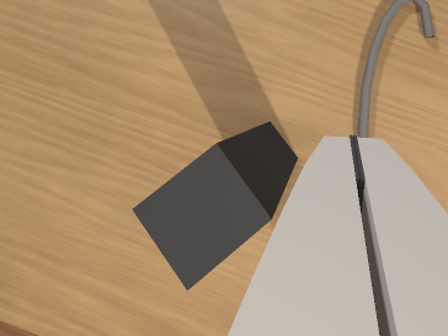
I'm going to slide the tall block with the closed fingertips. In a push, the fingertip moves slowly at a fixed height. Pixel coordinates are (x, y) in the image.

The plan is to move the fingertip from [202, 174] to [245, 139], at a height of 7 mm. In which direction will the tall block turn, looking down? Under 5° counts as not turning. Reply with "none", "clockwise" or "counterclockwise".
clockwise
